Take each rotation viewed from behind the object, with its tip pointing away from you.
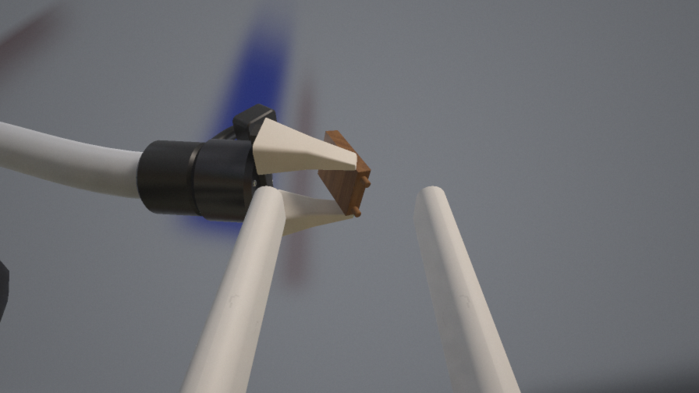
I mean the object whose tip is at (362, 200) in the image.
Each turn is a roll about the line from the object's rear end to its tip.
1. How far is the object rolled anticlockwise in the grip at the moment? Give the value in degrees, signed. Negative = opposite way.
11
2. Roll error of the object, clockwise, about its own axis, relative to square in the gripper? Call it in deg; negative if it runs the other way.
-11
